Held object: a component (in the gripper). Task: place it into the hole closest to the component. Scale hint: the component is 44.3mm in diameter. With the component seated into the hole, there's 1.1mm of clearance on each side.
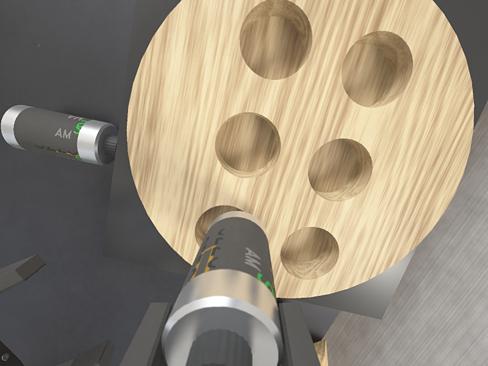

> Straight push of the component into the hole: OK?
Not yet. Swing the component's rear end 2° right, pivoting on its leading end. Move the component 9.6 mm left and 2.1 mm to the far side. Then push it straight in.

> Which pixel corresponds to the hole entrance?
[224, 233]

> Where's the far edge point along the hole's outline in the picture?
[221, 260]

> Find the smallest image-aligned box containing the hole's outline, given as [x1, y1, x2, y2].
[194, 205, 254, 260]

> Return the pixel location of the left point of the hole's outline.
[194, 230]

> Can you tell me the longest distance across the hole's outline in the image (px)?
60

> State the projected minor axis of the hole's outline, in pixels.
55

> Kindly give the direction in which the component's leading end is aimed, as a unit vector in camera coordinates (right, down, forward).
[0.03, -0.22, 0.97]

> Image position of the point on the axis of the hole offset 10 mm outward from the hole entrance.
[223, 239]

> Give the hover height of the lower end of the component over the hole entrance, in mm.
10.3

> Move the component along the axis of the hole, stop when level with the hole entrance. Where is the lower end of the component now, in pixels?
[237, 232]

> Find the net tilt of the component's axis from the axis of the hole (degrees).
2
